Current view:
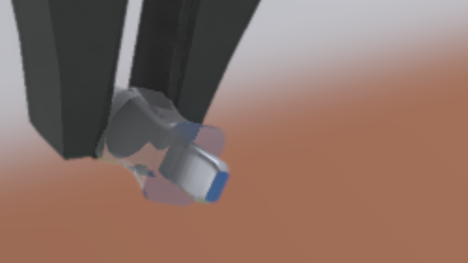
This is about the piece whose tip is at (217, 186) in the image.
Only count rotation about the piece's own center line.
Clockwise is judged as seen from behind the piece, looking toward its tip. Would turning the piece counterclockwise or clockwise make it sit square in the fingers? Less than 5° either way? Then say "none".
clockwise
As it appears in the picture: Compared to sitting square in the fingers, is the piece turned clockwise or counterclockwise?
clockwise
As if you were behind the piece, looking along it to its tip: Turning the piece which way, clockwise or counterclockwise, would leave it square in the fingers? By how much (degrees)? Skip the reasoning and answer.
18° clockwise
